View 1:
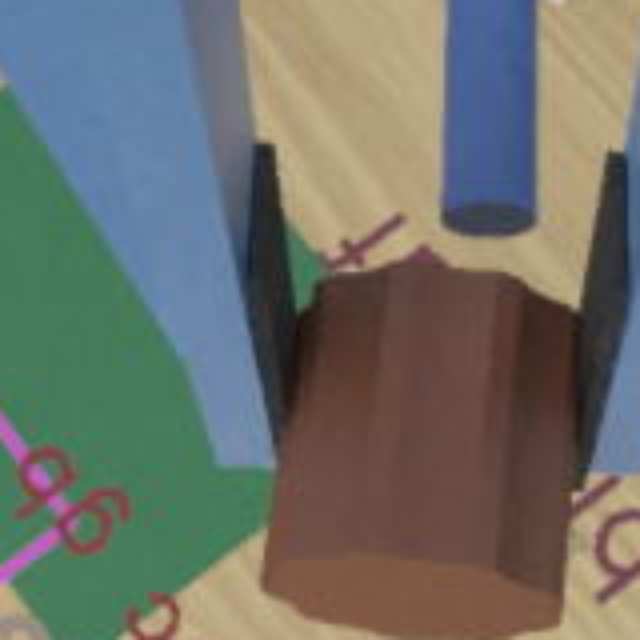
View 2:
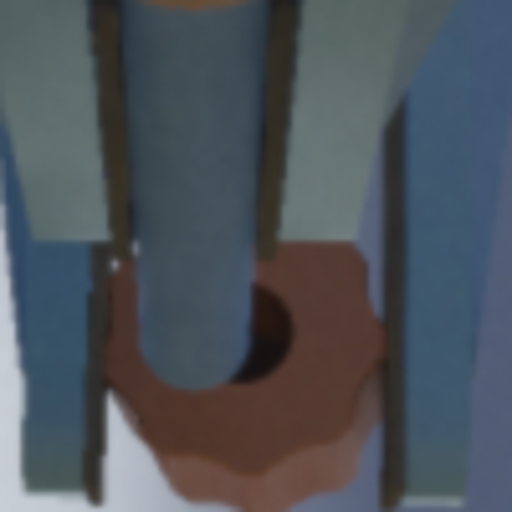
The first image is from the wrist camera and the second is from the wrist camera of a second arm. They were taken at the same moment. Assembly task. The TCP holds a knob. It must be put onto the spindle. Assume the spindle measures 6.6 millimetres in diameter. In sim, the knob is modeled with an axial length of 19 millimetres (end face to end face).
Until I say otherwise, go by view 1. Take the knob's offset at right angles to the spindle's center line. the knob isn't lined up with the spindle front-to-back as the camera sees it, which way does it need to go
back, away from the camera
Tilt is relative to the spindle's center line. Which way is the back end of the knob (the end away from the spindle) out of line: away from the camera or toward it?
Toward it
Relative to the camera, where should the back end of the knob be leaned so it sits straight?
Away from the camera
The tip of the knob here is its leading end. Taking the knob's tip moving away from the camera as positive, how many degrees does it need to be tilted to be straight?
-5.0°
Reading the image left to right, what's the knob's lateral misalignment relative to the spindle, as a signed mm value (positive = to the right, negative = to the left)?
-3 mm
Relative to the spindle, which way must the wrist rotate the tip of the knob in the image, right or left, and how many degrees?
Left, 4.4 degrees
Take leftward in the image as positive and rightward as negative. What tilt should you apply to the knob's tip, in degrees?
4.4°
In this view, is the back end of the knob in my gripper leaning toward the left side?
Yes
